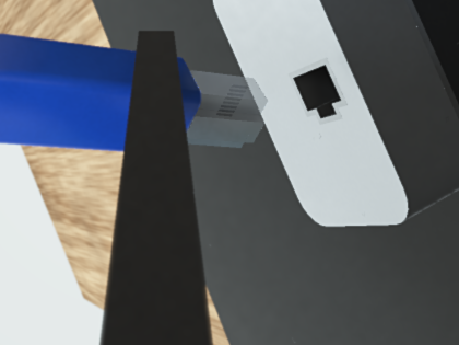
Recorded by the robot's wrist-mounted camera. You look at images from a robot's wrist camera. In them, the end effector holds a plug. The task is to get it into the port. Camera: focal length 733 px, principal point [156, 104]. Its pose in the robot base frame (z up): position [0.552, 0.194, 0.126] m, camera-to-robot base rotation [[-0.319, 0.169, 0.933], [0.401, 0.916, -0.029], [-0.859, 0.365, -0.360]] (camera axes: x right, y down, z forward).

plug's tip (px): [248, 113]
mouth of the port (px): [316, 88]
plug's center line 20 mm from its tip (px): [153, 103]
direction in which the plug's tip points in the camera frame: [0.89, 0.09, 0.45]
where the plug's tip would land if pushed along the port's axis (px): [314, 83]
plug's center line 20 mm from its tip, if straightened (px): [156, 155]
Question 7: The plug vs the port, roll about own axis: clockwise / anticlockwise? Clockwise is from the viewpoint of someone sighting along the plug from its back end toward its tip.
anticlockwise
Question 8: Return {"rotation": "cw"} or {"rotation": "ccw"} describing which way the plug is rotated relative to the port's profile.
{"rotation": "ccw"}
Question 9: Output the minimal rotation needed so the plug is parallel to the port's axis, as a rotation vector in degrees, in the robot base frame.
[-25, 9, 0]
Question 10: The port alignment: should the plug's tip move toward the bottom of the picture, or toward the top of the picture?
down
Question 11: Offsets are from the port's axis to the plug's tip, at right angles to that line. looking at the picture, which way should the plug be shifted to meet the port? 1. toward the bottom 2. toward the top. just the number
1
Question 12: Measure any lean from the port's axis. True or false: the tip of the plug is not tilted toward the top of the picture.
True
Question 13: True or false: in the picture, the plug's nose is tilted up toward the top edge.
False
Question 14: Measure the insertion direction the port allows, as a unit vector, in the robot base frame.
[0.00, 0.00, -1.00]
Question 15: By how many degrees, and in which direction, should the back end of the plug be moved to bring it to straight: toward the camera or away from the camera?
11°, away from the camera
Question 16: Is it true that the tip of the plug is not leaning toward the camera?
Yes
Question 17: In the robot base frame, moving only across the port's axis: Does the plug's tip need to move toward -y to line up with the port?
no
